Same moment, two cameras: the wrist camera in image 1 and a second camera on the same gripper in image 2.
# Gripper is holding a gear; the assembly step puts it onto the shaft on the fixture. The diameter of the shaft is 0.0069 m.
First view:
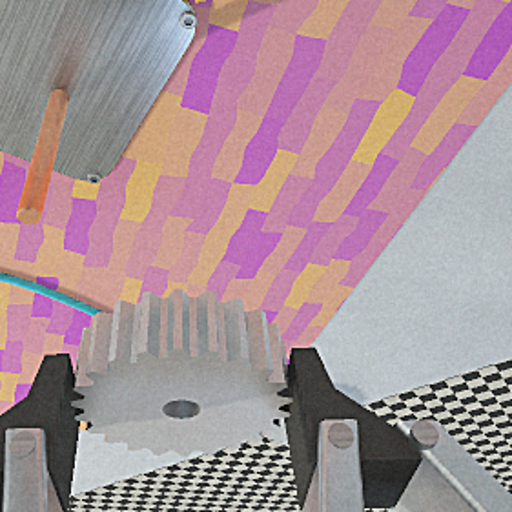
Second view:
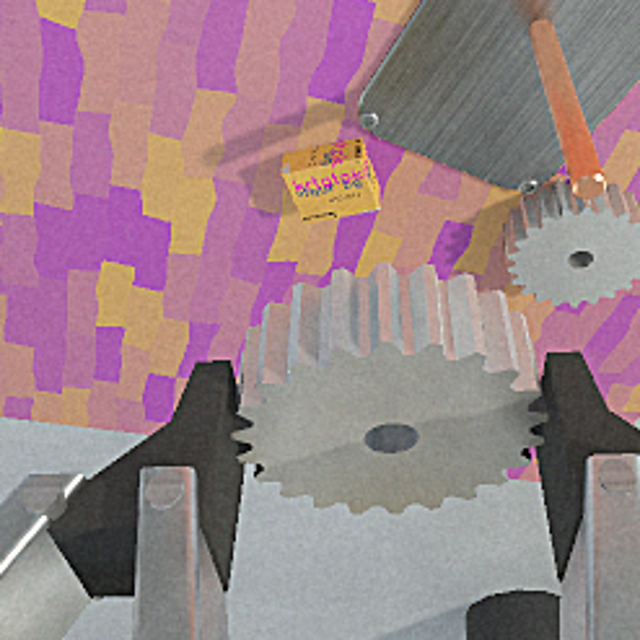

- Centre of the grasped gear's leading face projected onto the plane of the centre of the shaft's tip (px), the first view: (179, 221)

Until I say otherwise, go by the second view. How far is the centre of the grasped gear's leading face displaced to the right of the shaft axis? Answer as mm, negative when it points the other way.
-41

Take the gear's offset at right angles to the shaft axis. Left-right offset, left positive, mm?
41 mm
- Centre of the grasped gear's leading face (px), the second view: (388, 359)
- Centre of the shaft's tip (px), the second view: (590, 188)
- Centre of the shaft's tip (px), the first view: (28, 217)
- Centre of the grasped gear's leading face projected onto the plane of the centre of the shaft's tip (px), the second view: (384, 183)
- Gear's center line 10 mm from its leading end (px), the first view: (181, 393)
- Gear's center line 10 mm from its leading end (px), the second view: (390, 416)

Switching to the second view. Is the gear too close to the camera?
Yes.
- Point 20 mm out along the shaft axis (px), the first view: (13, 274)
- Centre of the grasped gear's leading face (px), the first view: (181, 351)
